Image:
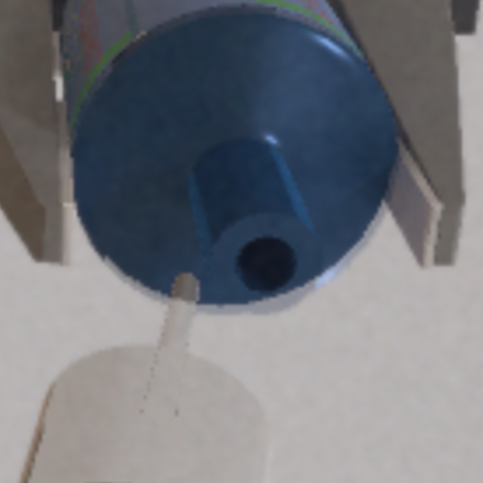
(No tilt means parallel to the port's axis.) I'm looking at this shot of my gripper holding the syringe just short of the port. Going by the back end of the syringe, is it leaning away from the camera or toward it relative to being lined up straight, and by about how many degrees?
Away from the camera, 7.6°
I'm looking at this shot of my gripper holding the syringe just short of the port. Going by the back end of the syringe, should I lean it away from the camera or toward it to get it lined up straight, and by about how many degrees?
Toward the camera, 7.6°
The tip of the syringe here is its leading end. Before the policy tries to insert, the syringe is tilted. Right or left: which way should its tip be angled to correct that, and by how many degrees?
Left, 15.8 degrees
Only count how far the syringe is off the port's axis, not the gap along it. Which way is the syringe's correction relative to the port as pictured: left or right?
Right
